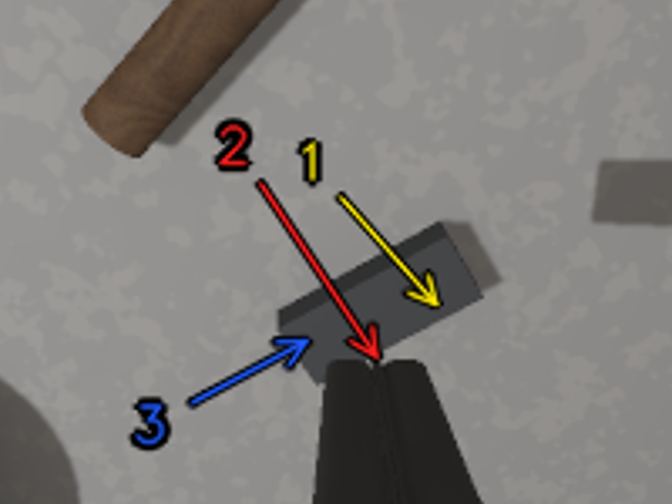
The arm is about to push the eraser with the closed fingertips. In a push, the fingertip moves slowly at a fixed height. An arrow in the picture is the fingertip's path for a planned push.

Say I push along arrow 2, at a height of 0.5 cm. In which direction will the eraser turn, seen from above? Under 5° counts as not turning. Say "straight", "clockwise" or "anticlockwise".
anticlockwise
